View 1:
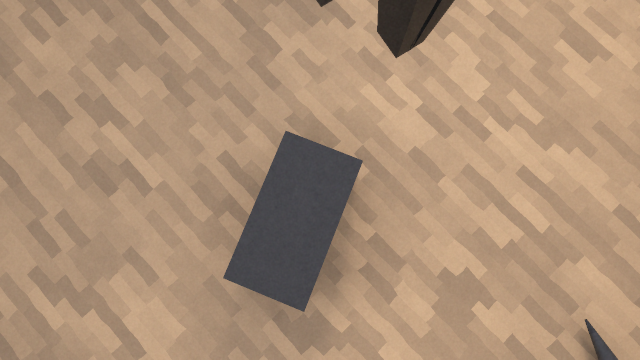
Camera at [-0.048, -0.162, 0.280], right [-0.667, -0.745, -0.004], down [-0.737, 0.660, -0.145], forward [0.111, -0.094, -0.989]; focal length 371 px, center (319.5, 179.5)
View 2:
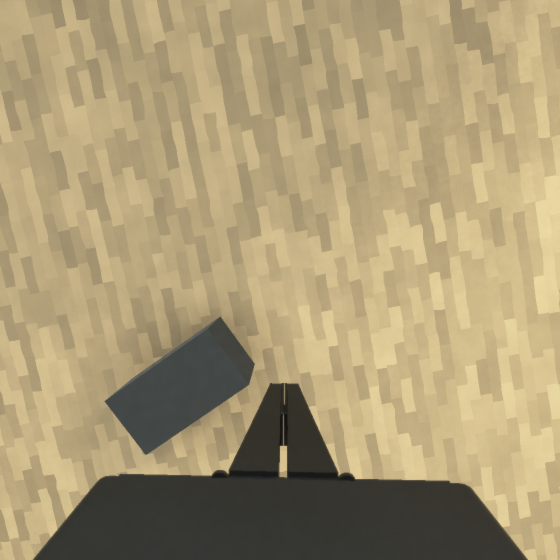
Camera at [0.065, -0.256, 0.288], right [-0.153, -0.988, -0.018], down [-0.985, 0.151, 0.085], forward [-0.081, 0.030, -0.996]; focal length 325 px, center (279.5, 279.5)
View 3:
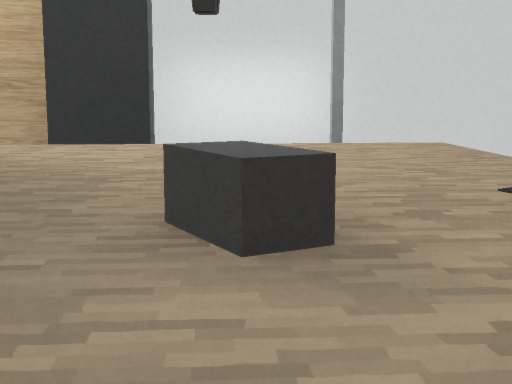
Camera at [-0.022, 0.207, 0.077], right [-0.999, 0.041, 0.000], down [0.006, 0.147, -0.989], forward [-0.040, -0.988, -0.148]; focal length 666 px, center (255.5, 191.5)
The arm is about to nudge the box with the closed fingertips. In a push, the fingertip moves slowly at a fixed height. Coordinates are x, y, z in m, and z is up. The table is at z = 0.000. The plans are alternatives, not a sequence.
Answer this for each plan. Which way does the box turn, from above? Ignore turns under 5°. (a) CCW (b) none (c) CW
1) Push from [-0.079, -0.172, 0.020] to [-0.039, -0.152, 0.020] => c
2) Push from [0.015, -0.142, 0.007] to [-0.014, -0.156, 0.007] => c
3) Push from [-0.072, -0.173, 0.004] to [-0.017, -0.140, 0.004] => c
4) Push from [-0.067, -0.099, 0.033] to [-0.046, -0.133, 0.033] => b
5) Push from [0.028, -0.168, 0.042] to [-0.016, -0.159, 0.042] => c
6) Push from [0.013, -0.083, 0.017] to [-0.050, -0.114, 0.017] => a
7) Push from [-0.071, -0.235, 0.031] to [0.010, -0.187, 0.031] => a
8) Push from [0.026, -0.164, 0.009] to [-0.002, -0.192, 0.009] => c
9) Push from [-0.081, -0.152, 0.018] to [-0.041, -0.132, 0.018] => c
